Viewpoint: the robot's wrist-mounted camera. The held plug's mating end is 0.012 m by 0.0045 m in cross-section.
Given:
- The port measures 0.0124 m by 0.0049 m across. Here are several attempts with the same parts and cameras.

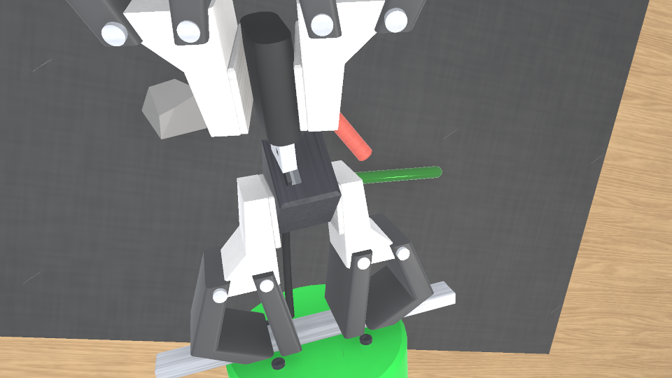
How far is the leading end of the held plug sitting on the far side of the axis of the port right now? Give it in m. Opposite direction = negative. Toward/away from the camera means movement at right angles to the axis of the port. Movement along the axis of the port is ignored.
0.0010
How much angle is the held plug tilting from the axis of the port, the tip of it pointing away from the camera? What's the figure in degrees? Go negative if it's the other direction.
-24
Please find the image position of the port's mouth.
x=289, y=166

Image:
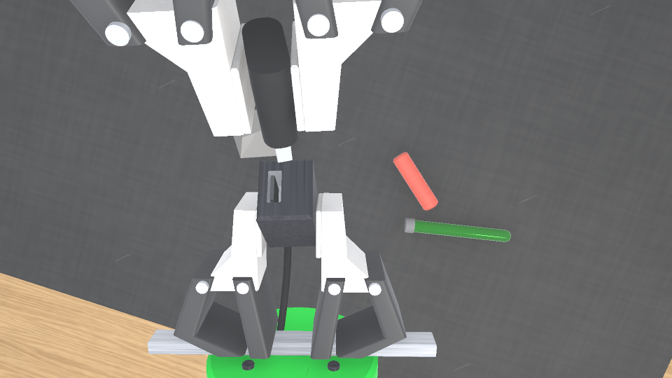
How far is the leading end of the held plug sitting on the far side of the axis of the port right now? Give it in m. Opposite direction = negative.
0.0012
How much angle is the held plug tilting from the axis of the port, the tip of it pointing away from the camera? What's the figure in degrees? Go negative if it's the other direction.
-1
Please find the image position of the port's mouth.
x=274, y=186

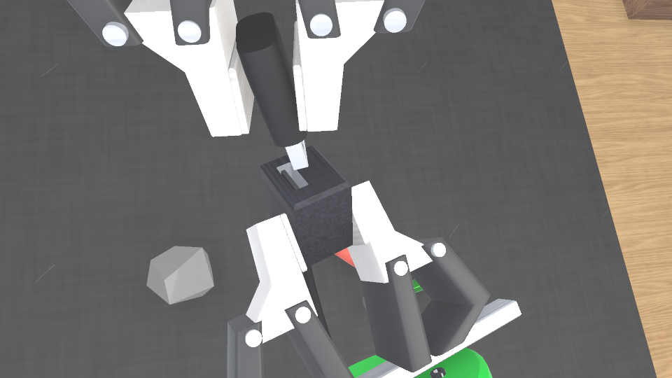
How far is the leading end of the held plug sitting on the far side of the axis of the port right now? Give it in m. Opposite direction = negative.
0.0040
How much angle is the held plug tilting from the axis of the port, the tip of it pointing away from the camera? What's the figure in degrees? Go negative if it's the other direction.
4
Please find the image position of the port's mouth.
x=292, y=175

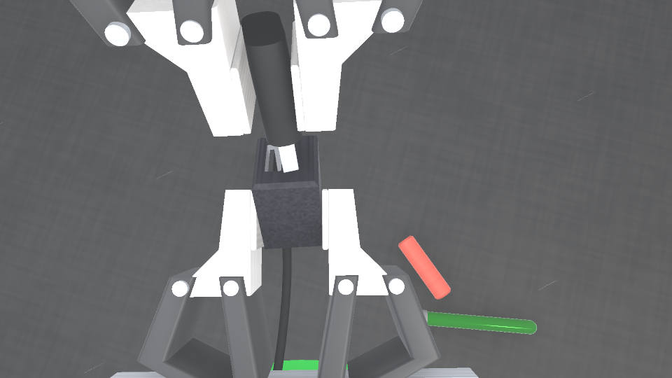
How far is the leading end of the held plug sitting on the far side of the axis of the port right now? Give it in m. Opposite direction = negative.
-0.0017
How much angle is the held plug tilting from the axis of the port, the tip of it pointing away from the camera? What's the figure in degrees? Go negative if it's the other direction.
1
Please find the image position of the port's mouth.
x=273, y=157
